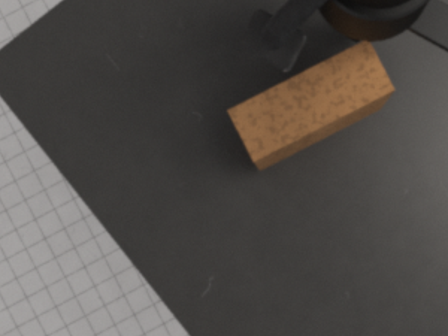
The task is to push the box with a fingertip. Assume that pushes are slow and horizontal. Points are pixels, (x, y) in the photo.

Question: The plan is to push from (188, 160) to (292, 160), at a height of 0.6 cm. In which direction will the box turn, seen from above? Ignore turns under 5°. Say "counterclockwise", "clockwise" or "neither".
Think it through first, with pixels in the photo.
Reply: In the photo, it goes mostly right.
The center of mass is at (310, 109). Projected to the push's height, it's at (309, 117).
The push's line passes below the center of mass.
Pushing right, below the center of mass, turns it counterclockwise.
Answer: counterclockwise
